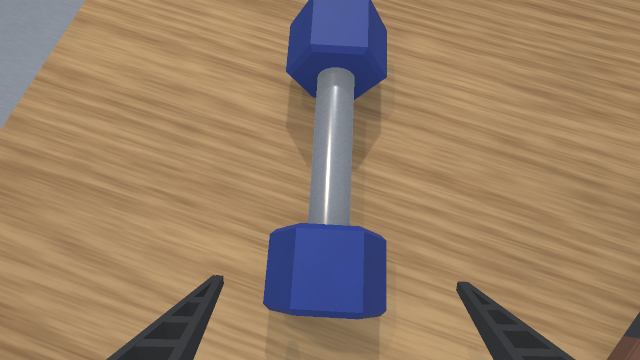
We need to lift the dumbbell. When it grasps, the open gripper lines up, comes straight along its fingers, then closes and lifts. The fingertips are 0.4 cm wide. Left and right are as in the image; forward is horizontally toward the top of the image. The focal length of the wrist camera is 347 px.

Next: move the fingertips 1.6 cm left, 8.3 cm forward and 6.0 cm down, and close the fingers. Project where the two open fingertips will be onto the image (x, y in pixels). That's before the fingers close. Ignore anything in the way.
(232, 145) and (379, 149)

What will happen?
It's held firmly, and lifts cleanly.
